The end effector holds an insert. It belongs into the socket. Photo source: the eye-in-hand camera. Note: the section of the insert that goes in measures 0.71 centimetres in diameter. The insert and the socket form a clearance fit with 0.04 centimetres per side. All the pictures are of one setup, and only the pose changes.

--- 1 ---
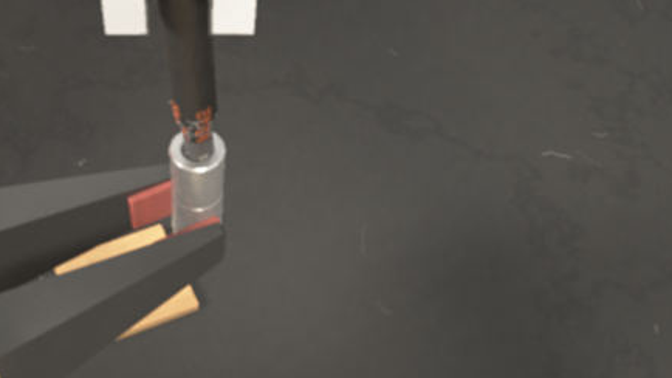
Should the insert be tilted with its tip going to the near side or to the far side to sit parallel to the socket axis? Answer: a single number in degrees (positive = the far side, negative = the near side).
-6
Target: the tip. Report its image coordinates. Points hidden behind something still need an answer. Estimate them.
(199, 149)
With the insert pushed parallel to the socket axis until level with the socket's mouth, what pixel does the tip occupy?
(199, 152)
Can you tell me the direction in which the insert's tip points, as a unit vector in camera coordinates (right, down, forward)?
[0.06, 0.43, 0.90]

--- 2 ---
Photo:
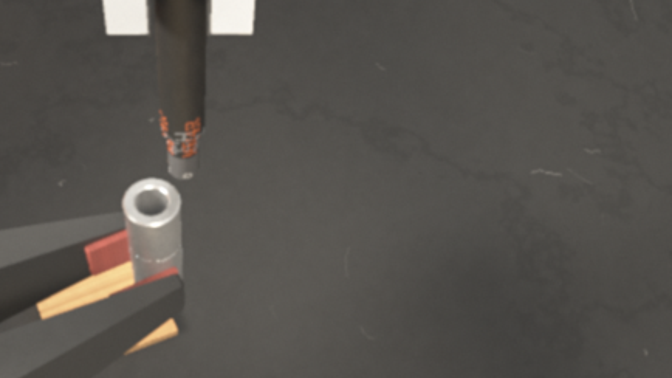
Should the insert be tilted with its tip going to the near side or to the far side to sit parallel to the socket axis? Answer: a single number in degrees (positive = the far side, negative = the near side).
0
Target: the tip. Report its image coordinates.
(183, 168)
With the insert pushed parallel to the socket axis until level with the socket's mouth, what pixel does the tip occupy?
(183, 173)
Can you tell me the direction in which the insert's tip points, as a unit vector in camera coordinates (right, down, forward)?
[0.00, 0.52, 0.85]

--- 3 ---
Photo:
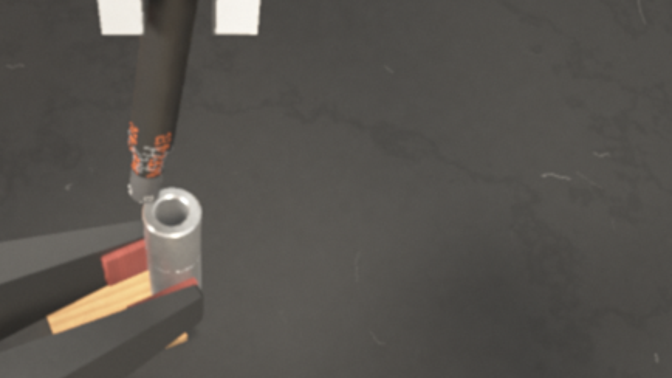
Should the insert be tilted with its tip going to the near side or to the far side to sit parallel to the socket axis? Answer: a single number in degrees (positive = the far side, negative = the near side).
8
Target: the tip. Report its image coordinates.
(144, 192)
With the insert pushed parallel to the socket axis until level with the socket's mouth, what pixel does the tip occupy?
(144, 194)
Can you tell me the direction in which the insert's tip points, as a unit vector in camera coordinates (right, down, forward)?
[-0.14, 0.63, 0.76]
